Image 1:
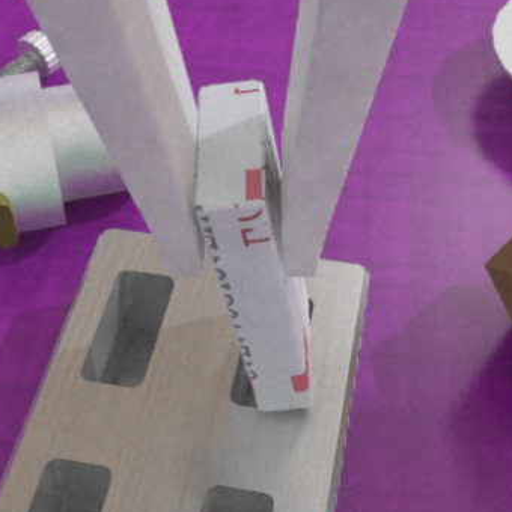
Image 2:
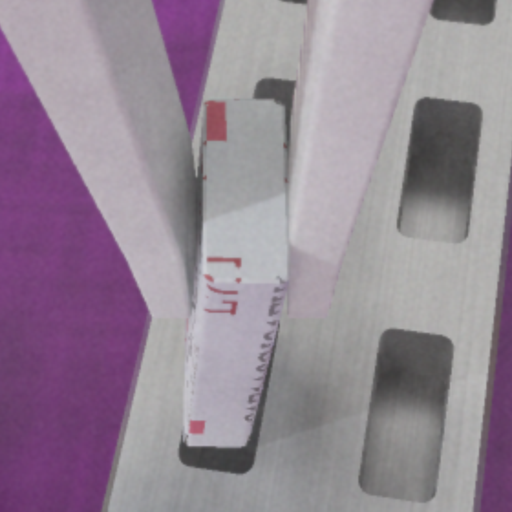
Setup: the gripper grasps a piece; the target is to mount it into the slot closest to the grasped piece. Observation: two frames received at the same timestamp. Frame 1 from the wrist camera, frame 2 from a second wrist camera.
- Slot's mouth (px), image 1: [273, 348]
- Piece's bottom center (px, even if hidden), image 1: [284, 350]
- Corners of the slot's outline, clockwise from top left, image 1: [256, 289], [315, 298], [292, 414], [227, 403]
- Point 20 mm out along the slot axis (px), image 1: [274, 292]
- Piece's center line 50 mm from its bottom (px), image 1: [246, 207]
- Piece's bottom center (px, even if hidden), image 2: [216, 370]
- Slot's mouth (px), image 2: [230, 386]
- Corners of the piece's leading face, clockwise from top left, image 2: [187, 299], [244, 300], [246, 445], [186, 444]
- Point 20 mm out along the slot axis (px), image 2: [219, 351]
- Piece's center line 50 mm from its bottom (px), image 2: [236, 245]
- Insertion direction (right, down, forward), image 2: [0.03, 0.42, 0.91]
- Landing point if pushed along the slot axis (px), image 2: [217, 374]
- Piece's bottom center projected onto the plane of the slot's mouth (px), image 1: [284, 357]
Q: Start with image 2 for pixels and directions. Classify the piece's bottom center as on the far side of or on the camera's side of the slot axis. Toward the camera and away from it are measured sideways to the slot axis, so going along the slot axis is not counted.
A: Far side
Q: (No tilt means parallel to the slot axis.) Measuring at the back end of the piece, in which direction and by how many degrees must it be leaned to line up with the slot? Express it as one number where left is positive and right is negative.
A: +9.9°
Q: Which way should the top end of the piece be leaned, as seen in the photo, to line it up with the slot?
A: Left
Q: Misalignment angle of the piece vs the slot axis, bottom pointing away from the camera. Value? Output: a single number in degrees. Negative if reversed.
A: -0.9
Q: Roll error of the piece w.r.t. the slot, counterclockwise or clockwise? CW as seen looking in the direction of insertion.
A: Counterclockwise
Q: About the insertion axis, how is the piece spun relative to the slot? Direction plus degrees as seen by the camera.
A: CCW 11.3°
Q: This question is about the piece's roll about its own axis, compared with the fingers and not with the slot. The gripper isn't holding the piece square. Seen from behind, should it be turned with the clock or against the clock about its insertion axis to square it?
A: It should be turned with the clock.
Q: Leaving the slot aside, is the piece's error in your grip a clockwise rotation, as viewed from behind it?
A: No
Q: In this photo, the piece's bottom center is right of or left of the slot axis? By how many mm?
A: Left, 1.6 mm
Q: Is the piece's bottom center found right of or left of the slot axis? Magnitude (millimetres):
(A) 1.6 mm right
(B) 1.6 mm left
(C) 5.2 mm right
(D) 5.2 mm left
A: B
